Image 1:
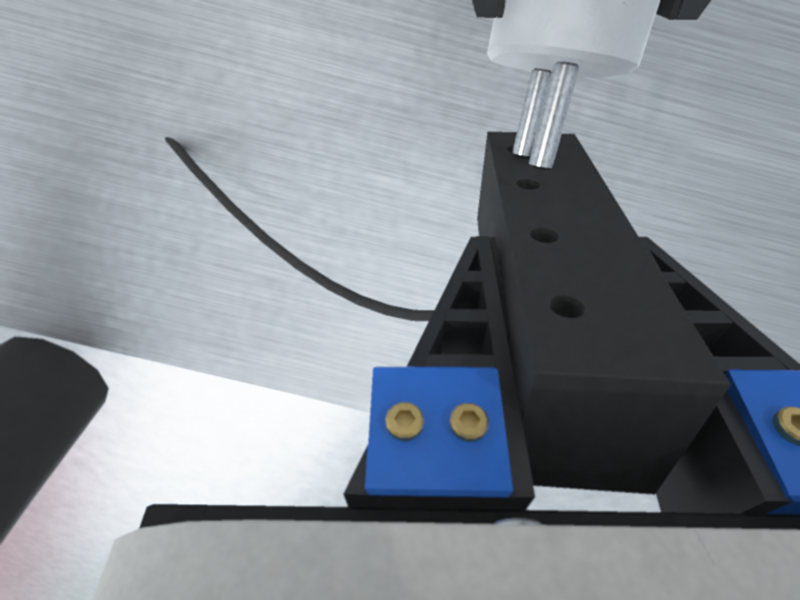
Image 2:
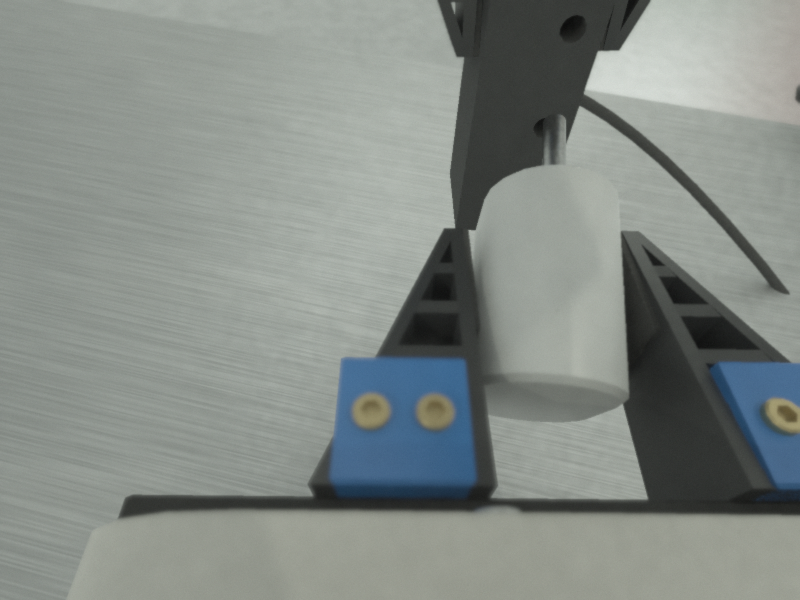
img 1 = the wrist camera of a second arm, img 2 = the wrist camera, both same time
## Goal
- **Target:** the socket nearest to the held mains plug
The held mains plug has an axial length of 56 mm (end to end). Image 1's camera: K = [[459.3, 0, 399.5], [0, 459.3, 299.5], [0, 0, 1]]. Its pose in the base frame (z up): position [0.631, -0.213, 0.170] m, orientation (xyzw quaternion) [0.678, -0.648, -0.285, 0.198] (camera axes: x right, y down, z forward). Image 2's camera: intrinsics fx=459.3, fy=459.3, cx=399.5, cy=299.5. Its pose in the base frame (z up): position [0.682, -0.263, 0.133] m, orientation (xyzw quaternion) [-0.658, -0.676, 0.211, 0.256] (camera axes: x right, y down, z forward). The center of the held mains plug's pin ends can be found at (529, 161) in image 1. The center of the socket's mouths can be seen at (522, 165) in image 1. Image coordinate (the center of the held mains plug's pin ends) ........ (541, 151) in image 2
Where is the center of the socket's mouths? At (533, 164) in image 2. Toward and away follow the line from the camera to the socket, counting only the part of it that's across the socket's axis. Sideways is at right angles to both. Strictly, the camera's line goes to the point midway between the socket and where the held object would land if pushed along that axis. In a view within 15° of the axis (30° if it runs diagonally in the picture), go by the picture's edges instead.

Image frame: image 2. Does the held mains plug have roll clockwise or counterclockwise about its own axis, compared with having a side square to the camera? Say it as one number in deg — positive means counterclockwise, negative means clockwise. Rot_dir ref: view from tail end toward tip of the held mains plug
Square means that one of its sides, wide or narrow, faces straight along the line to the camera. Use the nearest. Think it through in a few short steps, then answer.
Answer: Across its tip, its midline runs from (531, 150) to (550, 152)
Square to the camera, that would run from (531, 152) to (551, 151)
So it's rolled about 15° clockwise
So: -15

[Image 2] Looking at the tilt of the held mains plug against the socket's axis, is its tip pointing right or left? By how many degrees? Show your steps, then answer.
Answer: Tip at (541, 151)
50 mm back along its center line: (535, 370)
If it were straight, that would be at (599, 342)
The difference has a component of 72.3 px left
At about 6.21 px/mm, that's 72.3 / 6.21 = 11.6 mm
Its tail end leans asin(11.6 / 50) = 13° that way, so its tip points right
So: 13° right

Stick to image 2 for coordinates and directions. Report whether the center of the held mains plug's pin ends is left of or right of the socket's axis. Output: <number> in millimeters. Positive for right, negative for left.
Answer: 2.3

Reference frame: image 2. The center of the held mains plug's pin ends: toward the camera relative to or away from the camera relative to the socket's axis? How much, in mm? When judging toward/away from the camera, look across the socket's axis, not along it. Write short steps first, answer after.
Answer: Image 2: tip at (541, 151), socket at (533, 164)
Image 1: tip at (529, 161), socket at (522, 165)
Let g be the gap along the axis, d the offset away from image 2's camera, and s the offset to the right in image 2
s ≈ 2.3 mm
In image 2 it looks -2.1 mm out along the axis: 0.62 g + 0.78 d - 0.01 s = -2.1
In image 1 it looks 0.9 mm out along the axis: 0.93 g + 0.3 d - 0.23 s = 0.9
Solving: g = 3.2 mm, d = -5.2 mm
So: 5.2 mm toward

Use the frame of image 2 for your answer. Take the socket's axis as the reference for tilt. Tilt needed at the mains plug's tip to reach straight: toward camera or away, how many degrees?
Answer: Away, 11°

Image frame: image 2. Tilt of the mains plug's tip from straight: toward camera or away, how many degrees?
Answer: Toward, 11°

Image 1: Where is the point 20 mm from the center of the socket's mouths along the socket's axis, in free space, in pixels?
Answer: (539, 66)

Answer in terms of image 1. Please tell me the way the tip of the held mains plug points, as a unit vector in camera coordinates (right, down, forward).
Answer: [-0.15, 0.90, 0.40]

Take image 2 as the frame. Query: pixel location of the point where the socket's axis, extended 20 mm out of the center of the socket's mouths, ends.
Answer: (550, 222)

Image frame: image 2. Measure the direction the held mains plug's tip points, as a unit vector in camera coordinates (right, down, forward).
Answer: [0.13, -0.92, 0.38]

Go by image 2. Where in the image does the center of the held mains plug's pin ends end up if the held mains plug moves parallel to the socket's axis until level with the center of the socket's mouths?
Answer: (538, 143)

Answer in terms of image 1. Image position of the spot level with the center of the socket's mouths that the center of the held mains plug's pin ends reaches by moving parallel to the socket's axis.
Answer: (526, 176)
